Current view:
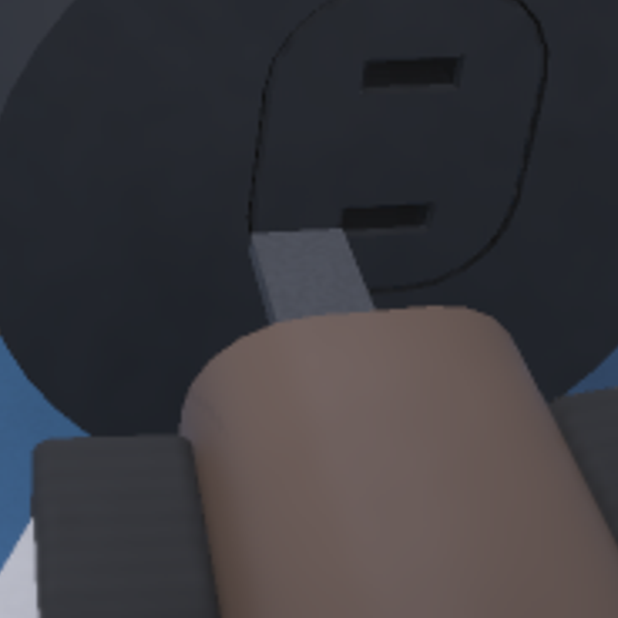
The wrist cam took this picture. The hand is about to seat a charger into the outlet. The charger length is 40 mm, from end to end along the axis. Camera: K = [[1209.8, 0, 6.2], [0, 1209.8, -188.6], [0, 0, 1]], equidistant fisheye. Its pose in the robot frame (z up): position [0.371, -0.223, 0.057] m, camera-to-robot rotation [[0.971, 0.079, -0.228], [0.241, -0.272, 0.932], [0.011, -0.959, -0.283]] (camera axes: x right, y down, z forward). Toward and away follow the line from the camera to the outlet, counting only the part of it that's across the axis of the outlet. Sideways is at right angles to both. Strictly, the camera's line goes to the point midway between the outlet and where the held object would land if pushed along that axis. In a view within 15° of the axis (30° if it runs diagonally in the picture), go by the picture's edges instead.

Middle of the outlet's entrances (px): x=399, y=150
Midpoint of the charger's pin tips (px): x=283, y=308
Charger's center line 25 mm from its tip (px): x=365, y=585
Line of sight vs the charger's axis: 42.0 deg
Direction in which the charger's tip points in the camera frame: [0.00, -0.28, 0.96]
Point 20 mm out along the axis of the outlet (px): x=488, y=321
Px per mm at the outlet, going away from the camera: 10.6
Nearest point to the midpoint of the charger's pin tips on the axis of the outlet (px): x=431, y=211
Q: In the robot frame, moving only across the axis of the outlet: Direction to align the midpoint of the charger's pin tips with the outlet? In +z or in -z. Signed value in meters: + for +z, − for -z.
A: +0.008
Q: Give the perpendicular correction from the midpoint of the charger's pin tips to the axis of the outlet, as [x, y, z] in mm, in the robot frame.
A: [9.2, 2.3, 7.9]
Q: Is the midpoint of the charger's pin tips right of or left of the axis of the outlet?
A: Left
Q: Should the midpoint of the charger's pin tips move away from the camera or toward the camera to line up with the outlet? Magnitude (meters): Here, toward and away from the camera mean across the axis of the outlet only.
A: Toward, 0.003 m
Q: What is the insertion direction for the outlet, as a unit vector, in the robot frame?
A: [-0.24, 0.97, 0.00]
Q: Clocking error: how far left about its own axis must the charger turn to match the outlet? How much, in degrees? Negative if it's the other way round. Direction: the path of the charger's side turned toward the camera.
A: -0.6
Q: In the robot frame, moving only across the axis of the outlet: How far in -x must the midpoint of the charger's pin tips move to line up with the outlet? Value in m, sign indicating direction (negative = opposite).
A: -0.009
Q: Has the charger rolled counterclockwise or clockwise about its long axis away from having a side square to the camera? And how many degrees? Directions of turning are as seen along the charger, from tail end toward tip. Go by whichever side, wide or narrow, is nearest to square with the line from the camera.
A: Clockwise, 19.3 deg
